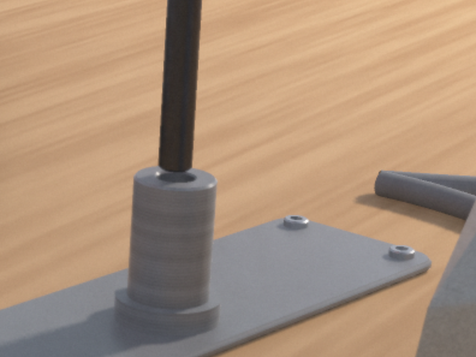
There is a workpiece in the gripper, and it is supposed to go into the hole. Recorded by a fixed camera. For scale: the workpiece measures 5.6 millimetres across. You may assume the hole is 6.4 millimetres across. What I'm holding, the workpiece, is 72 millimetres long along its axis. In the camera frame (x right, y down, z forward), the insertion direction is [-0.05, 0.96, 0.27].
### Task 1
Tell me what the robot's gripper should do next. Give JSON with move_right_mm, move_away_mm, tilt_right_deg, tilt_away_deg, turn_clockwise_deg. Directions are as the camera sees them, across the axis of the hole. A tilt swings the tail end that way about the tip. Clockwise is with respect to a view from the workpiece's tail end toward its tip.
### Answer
{"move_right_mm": 0.2, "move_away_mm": 0.0, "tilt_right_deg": 0, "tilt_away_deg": 0, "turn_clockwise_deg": 0}
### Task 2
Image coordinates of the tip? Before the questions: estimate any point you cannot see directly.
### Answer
(174, 168)
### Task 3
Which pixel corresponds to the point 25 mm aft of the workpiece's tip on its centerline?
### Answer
(183, 17)
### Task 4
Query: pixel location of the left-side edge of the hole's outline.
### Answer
(155, 175)
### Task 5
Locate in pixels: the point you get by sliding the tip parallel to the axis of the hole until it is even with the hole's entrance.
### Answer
(174, 176)
